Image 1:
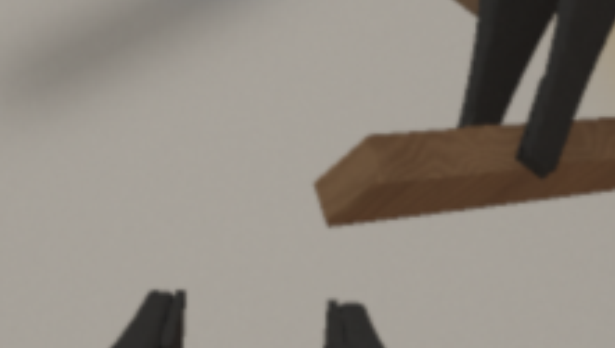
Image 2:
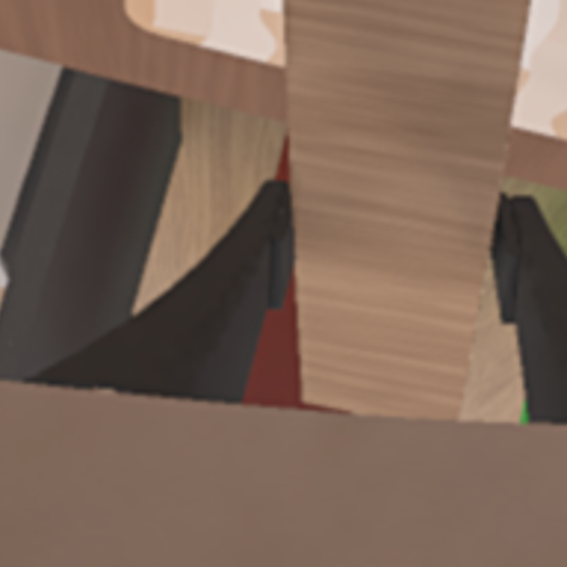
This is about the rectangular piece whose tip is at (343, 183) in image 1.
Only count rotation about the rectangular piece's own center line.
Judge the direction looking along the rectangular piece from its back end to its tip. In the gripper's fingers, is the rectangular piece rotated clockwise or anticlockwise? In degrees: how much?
clockwise, 8 degrees
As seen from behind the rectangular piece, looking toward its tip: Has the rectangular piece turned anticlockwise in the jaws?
no
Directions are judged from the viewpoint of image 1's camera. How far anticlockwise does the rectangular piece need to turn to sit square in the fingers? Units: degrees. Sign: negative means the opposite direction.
-8
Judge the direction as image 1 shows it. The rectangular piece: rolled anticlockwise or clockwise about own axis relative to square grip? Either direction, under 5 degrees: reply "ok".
anticlockwise
